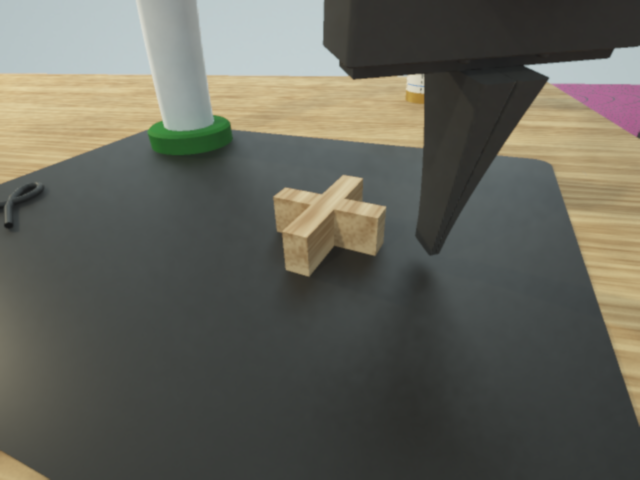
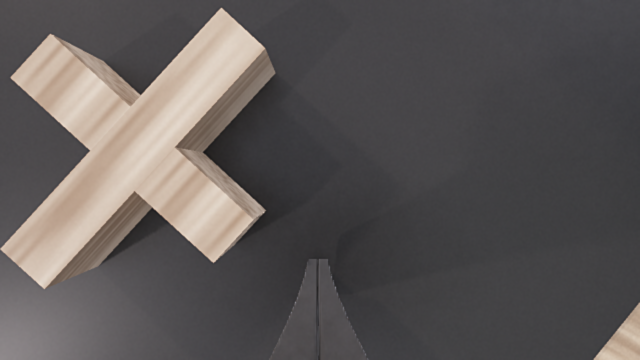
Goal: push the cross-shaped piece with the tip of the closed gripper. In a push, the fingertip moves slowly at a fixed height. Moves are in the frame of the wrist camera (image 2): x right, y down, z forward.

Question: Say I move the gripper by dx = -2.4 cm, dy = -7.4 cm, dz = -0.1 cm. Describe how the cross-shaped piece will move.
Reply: It slides, and turns counterclockwise by about 20° (seen from above).

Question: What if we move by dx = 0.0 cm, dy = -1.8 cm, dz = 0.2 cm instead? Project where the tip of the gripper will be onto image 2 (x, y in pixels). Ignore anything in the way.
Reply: (318, 225)

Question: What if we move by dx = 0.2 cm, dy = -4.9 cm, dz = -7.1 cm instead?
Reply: (328, 47)

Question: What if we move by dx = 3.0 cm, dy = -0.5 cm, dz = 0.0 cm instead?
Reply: (419, 269)
